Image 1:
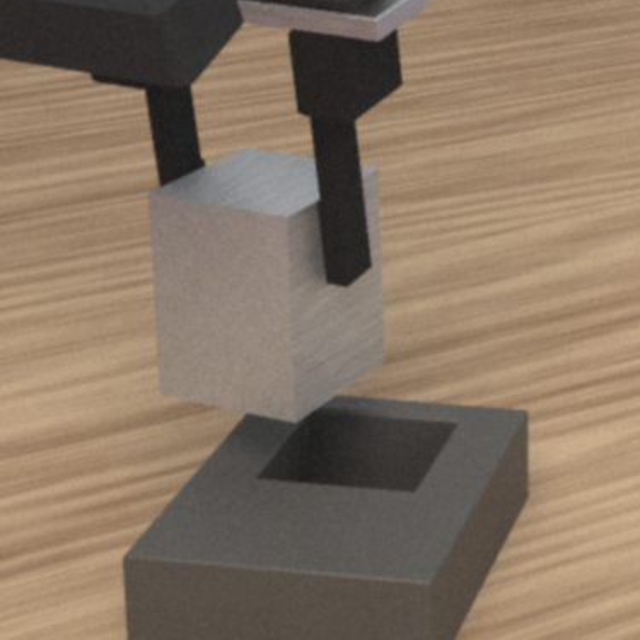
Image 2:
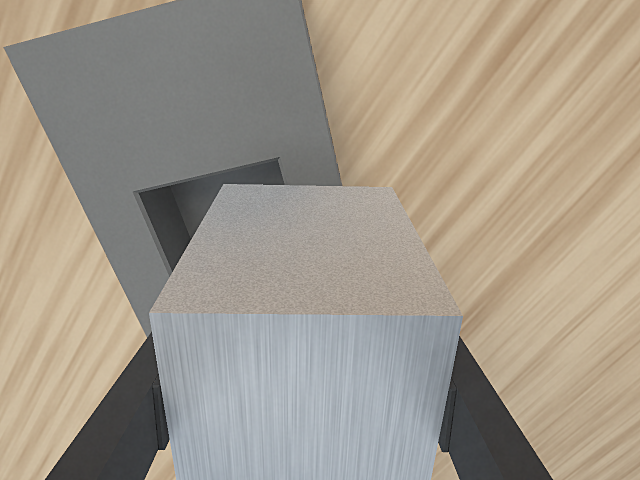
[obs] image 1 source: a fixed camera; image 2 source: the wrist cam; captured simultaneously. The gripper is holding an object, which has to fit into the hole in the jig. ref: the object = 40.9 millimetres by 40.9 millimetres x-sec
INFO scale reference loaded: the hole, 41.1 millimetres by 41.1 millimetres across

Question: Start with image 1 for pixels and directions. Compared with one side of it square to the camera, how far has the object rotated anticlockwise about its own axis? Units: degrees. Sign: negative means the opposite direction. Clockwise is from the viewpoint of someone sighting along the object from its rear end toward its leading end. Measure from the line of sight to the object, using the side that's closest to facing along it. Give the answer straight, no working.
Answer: -36
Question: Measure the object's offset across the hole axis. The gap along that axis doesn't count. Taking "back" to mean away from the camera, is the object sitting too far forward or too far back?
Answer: too far back
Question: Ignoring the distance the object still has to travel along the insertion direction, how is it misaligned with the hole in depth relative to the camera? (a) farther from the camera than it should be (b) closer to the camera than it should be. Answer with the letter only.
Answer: a
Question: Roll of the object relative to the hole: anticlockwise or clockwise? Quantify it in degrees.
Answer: Clockwise, 15°
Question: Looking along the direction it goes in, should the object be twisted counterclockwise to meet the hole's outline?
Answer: Yes.
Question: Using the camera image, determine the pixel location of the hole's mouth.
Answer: [359, 447]
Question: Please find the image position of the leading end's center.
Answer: [274, 377]
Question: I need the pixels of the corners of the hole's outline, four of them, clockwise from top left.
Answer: [309, 407], [457, 419], [413, 490], [254, 476]
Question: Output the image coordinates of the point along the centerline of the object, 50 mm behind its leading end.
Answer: [266, 196]
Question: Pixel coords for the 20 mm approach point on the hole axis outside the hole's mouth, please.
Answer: [357, 376]
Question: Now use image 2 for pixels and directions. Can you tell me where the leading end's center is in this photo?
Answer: [307, 260]
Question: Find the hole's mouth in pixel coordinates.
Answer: [229, 242]
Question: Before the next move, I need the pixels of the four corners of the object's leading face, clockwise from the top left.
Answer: [223, 184], [392, 187], [378, 325], [233, 324]
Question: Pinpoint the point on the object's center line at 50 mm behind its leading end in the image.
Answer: [305, 406]
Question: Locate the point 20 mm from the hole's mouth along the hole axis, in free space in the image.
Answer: [215, 276]
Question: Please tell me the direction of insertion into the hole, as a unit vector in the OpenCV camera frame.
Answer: [-0.01, -0.42, 0.91]
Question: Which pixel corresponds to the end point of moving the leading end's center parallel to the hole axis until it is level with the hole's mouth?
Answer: [307, 234]
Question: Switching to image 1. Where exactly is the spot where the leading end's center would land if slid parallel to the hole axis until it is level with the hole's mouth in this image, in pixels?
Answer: [276, 435]
